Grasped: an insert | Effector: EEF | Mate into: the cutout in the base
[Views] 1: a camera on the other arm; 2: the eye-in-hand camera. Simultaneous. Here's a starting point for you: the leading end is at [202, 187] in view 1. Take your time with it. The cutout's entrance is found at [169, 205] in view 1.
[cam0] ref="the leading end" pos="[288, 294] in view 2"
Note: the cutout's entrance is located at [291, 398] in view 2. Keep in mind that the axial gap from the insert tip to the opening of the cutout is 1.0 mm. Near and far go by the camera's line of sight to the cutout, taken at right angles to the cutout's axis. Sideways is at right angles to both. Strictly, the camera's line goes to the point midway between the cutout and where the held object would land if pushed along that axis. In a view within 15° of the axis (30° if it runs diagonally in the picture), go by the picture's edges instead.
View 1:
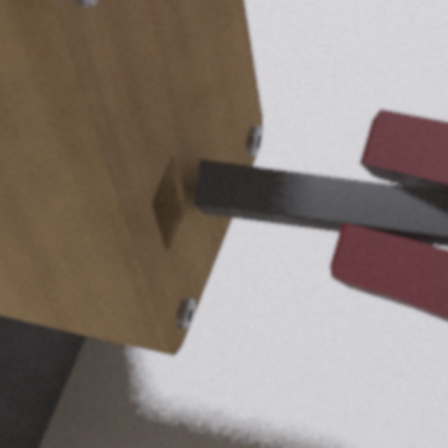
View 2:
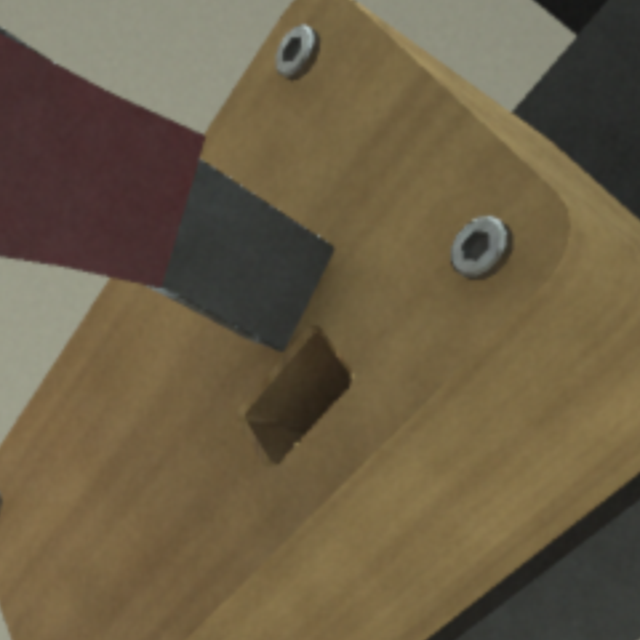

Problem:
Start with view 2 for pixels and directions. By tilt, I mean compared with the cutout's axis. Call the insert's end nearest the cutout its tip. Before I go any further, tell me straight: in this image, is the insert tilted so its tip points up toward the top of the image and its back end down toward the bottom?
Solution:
No
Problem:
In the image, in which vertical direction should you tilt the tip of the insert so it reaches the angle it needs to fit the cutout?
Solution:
Up
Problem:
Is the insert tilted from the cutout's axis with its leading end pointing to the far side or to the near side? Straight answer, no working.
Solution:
Near side
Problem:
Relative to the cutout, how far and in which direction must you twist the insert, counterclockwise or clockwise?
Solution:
Twist it 26° clockwise.
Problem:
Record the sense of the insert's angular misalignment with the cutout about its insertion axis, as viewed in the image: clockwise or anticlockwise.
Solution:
anticlockwise
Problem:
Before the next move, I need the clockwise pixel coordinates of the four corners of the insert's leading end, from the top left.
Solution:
[293, 238], [336, 246], [283, 353], [244, 338]
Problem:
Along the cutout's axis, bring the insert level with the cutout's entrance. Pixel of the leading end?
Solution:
[296, 297]
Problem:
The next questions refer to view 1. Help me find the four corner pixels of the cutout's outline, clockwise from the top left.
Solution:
[172, 157], [185, 207], [167, 250], [153, 201]
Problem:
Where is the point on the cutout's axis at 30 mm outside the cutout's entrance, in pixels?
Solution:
[410, 257]
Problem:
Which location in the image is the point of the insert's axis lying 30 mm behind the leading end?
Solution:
[438, 218]
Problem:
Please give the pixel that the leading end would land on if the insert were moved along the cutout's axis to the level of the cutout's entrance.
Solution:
[195, 185]
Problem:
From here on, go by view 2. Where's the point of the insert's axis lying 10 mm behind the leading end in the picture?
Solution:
[204, 245]
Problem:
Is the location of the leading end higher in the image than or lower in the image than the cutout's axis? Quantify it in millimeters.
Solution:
Higher, 7.9 mm
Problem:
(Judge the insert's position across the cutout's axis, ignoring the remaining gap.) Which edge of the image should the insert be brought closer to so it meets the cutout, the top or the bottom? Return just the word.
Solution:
bottom
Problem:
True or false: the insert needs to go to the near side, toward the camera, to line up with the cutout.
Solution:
True
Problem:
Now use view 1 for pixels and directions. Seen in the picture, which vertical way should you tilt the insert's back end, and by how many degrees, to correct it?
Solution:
Down, 5°
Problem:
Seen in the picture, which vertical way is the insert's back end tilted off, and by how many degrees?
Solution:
Up, 5°
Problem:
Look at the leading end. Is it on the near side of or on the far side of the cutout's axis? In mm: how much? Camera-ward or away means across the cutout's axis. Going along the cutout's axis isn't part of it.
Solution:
Far side, 8.3 mm
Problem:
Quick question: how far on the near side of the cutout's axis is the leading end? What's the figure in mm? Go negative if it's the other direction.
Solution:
-8.3
